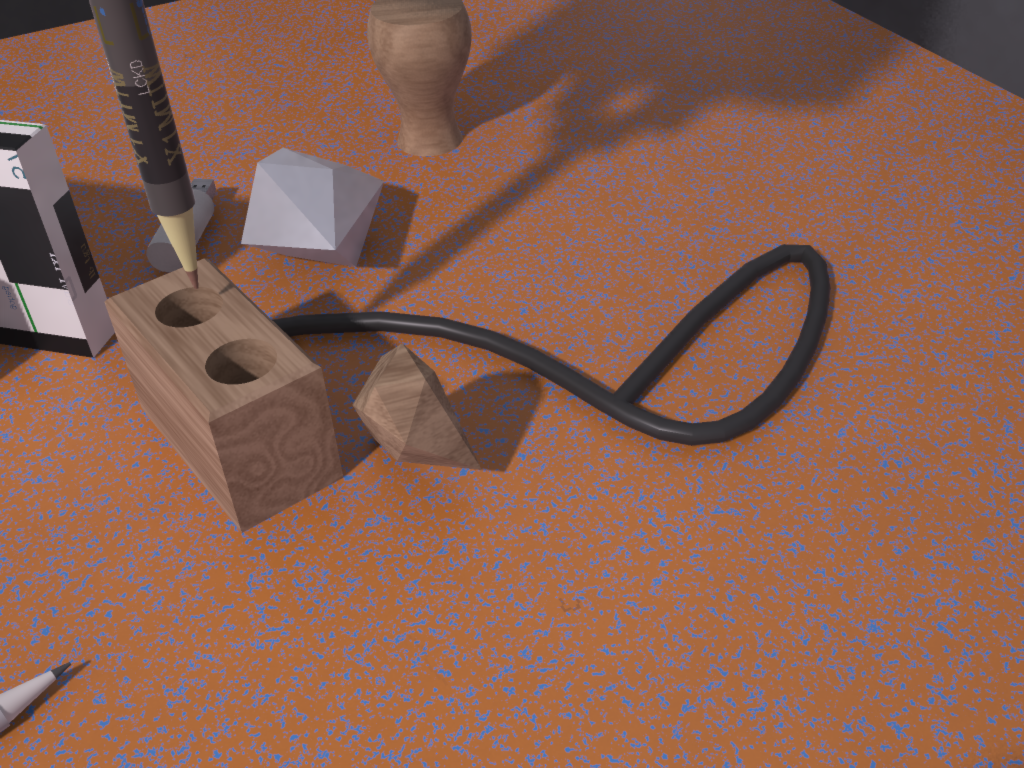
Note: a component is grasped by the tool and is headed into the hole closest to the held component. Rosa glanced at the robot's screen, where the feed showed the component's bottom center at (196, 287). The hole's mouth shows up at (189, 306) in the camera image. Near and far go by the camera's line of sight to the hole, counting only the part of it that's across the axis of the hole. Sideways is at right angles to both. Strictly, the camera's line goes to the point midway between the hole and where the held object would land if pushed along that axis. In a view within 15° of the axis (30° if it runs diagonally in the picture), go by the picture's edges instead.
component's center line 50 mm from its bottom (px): (150, 124)
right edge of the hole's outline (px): (222, 298)
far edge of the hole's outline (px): (184, 288)
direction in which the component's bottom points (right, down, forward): [0.04, 0.75, 0.66]
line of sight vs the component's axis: 55.8°
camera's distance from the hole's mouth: 32.3 cm
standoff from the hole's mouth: 6.4 mm
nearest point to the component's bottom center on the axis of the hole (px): (183, 288)
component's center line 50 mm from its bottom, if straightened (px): (150, 123)
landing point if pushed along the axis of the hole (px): (201, 306)

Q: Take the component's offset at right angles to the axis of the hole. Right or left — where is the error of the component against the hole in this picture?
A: Right

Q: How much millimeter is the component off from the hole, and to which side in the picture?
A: 3.3 mm to the right

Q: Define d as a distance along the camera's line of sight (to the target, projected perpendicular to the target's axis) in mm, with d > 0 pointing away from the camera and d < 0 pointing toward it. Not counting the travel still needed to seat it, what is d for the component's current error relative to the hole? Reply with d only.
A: -1.3

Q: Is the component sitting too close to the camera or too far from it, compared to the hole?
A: Too close

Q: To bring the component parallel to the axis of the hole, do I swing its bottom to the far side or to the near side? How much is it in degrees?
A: near side, 0.4°

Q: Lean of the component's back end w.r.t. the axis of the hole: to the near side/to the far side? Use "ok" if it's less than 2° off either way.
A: ok
